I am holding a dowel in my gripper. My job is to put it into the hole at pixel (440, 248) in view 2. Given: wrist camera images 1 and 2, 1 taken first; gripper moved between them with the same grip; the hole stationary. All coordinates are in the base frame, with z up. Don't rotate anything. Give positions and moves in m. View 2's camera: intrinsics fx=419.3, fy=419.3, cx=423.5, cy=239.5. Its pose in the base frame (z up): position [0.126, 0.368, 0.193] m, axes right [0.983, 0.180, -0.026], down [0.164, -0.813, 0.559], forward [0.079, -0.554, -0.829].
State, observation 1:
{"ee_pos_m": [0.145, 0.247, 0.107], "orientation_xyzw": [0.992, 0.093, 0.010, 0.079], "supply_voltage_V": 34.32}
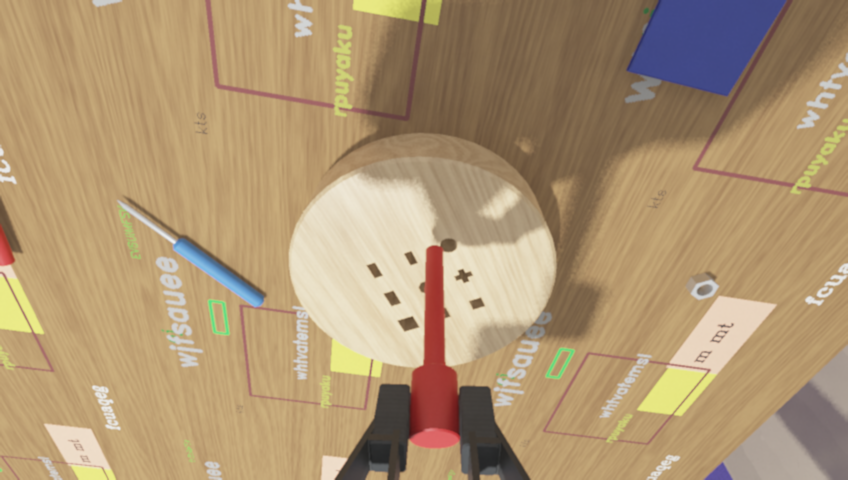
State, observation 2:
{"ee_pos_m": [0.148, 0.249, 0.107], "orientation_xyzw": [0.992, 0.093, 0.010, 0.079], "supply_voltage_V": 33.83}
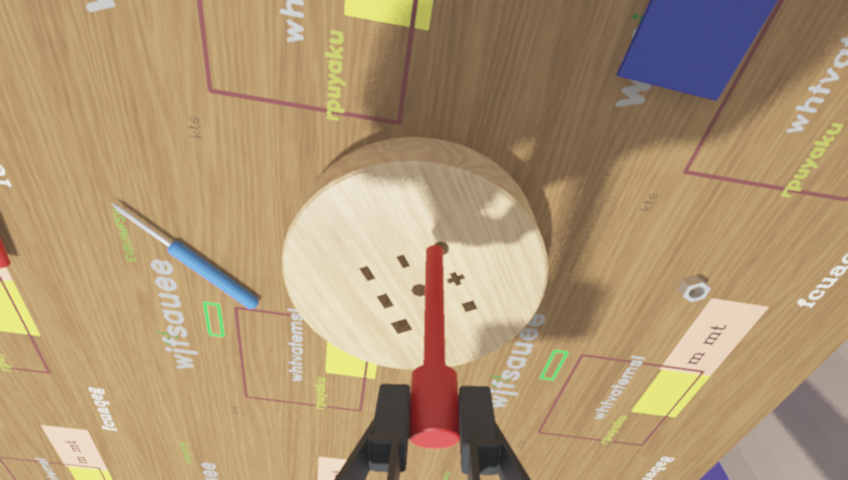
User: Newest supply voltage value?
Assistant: 33.83 V
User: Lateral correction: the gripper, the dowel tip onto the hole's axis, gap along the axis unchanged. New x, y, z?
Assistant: [0.152, 0.242, 0.107]
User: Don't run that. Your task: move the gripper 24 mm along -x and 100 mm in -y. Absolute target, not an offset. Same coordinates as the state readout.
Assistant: [0.124, 0.149, 0.107]
